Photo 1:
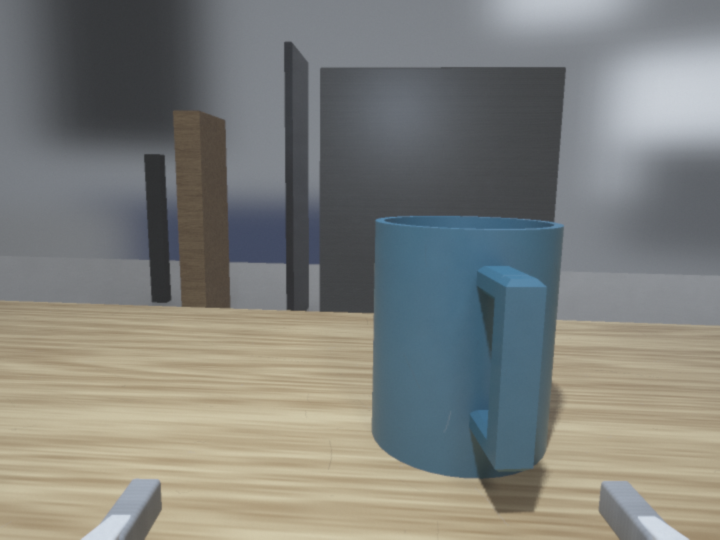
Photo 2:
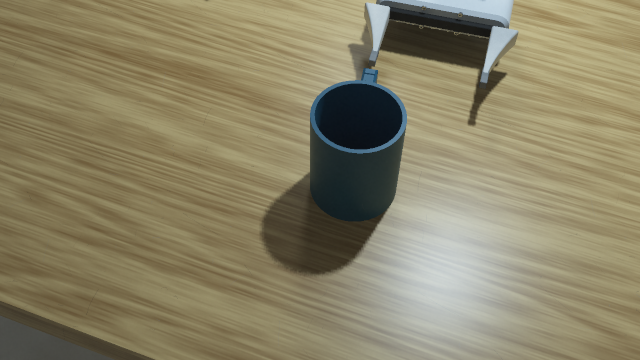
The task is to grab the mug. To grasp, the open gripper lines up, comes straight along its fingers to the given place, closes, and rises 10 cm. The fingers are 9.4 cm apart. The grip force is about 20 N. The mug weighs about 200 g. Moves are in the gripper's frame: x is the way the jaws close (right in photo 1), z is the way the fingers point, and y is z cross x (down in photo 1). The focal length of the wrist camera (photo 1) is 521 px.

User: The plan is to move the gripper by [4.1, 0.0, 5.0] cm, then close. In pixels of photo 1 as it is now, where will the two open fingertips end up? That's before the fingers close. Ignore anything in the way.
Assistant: [353, 399] and [654, 401]

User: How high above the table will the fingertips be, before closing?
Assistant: 3.9 cm

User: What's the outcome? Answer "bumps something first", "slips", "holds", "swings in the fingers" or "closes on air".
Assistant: holds

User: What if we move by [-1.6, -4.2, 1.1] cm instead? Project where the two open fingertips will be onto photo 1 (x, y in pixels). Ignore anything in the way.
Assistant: [98, 289] and [523, 293]

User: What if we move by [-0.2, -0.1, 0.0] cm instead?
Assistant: [154, 490] and [591, 492]

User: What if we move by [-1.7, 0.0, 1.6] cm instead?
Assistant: [113, 456] and [498, 458]

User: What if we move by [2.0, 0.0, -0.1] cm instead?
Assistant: [255, 498] and [694, 500]

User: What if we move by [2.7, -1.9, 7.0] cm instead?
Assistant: [312, 322] and [586, 325]

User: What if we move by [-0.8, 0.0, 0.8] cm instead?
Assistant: [138, 473] and [547, 475]
